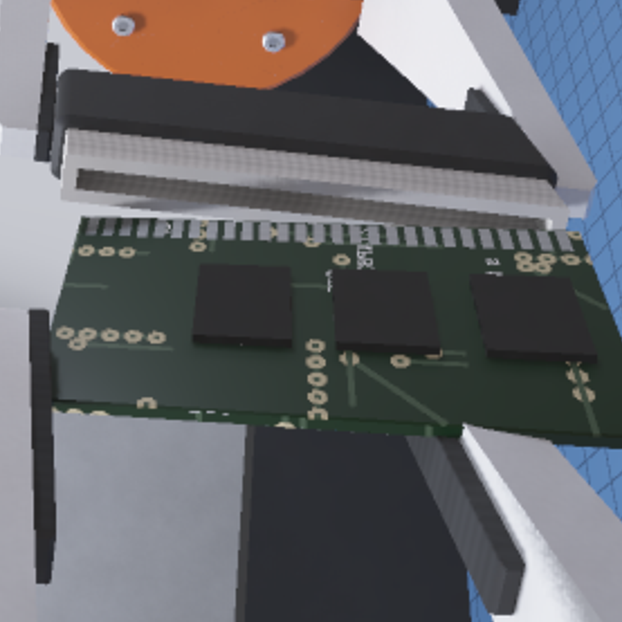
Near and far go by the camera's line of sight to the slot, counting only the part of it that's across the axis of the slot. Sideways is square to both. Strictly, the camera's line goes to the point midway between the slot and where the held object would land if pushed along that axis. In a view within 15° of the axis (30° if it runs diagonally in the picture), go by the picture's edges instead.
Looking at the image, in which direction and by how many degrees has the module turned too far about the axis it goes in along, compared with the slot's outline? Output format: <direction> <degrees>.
counterclockwise 10

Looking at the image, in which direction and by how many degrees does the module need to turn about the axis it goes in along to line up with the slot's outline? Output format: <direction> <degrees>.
clockwise 10

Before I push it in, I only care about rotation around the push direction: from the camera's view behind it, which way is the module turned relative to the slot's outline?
Counterclockwise

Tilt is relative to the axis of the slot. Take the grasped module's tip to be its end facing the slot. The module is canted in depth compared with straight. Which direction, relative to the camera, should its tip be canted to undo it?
Away from the camera

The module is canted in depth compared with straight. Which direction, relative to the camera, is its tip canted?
Toward the camera

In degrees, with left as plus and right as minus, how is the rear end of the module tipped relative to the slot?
+10°

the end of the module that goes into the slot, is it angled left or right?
right

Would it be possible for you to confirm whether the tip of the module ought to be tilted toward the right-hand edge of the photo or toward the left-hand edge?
It ought to be tilted toward the left-hand edge.

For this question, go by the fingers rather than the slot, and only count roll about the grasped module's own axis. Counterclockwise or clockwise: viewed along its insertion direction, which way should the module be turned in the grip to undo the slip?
It should be turned clockwise in the grip.

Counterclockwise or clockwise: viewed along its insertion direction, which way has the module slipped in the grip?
It has slipped counterclockwise in the grip.
